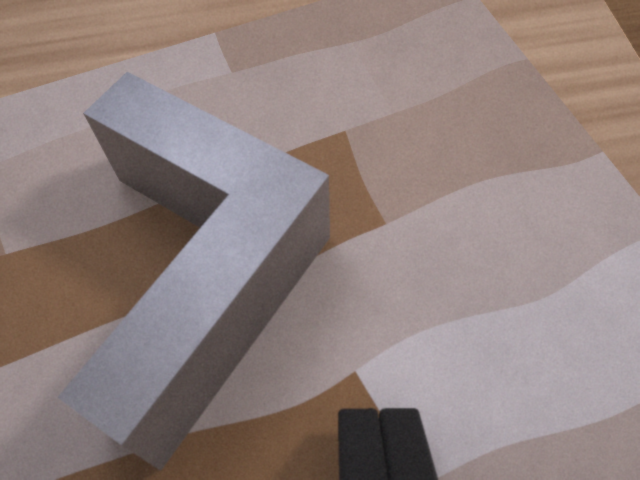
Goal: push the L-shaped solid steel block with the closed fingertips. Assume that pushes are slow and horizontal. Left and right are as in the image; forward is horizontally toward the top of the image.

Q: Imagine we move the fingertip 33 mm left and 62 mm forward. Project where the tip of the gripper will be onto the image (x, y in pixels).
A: (249, 200)

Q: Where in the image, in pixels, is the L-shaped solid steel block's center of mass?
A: (204, 245)

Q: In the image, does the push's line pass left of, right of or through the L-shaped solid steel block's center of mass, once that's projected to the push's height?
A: Right of it

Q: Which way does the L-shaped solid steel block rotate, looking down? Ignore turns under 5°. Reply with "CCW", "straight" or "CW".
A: CCW

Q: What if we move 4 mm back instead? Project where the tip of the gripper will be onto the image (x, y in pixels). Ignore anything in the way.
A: (379, 444)
